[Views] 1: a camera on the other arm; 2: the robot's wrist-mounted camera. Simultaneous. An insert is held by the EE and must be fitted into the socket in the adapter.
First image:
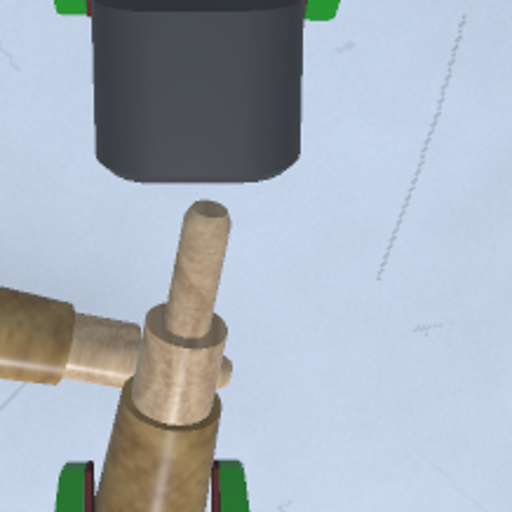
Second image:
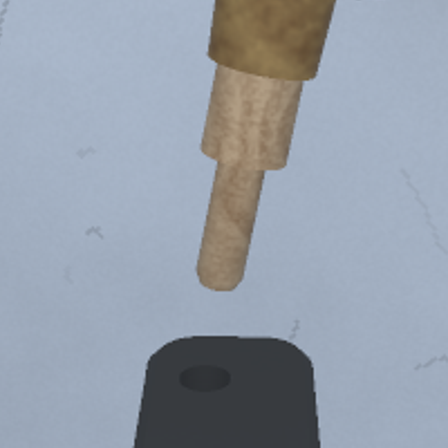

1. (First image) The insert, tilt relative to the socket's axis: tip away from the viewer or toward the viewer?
toward
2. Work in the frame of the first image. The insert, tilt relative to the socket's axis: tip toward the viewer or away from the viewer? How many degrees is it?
toward, 3 deg
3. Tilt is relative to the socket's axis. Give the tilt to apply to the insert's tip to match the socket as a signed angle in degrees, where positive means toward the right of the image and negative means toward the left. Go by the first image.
-10°
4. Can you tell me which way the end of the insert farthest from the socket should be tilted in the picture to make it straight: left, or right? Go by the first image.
Right
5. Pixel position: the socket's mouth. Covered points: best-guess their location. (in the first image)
(221, 108)
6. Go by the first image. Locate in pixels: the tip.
(209, 208)
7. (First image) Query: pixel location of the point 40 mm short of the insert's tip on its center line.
(152, 495)
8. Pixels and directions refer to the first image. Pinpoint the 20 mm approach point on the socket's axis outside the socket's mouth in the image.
(221, 274)
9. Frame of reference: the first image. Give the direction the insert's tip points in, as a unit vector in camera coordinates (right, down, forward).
[0.18, -0.92, -0.36]
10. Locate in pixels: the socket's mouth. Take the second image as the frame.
(205, 378)
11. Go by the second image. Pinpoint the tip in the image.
(217, 284)
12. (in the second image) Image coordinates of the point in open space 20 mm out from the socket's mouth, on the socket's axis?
(206, 216)
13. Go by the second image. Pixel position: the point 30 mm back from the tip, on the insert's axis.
(269, 26)
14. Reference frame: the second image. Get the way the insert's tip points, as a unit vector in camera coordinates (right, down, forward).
[-0.20, 0.96, 0.20]
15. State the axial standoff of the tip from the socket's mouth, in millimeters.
11.8 mm
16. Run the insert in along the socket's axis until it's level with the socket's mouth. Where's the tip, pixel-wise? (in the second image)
(216, 378)
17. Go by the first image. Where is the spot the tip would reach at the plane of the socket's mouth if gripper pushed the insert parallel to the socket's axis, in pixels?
(210, 109)
